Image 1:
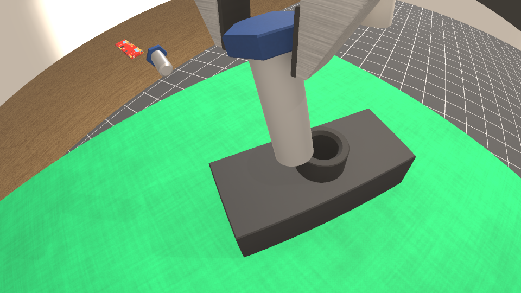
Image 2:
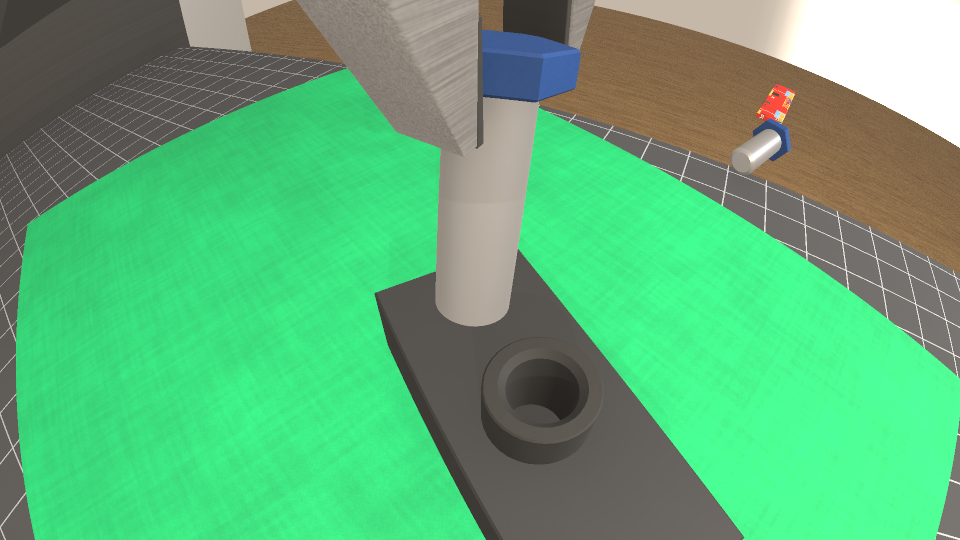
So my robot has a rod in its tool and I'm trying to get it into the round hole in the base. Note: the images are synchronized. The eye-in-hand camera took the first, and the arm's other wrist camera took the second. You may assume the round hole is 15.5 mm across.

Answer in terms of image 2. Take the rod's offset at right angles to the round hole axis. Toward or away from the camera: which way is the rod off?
Away from the camera
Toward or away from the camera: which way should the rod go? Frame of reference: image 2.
Toward the camera
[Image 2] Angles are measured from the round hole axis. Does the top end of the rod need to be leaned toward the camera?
Yes
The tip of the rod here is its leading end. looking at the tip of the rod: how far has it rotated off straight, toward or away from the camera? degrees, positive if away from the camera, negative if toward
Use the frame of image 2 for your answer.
-10°
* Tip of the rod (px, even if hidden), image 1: [295, 155]
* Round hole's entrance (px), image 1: [322, 144]
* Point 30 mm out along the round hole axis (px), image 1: [330, 90]
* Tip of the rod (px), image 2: [471, 307]
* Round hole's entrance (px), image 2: [543, 385]
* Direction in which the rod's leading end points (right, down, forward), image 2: [-0.09, 0.81, 0.58]
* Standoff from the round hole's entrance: 9 mm
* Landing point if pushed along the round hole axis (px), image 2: [472, 334]
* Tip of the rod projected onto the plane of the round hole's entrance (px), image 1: [294, 169]
